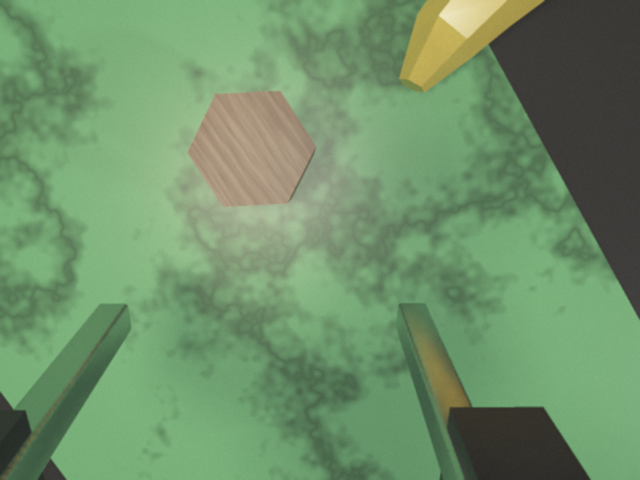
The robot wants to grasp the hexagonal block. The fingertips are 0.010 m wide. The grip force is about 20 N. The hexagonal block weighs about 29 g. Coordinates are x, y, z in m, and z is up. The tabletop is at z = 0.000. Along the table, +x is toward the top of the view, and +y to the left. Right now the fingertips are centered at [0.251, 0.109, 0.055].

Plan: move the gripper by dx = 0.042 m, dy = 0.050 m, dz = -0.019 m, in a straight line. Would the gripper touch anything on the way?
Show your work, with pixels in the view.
Path of the gripper's tip: [264, 315] to [120, 178]
Height above the table: 0.055 m to 0.036 m
After 0.050 m, a finger hits the hexagonal block at [283, 203].
Answer: Yes
